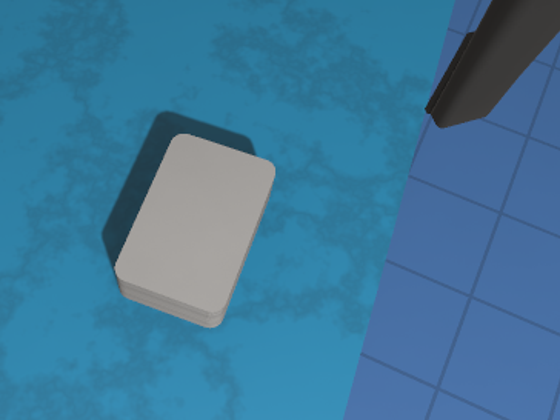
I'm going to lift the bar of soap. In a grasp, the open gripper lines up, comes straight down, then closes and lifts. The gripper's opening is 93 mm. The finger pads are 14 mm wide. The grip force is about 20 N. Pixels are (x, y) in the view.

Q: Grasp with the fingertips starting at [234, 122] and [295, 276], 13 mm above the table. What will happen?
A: It slips out as the fingers close.
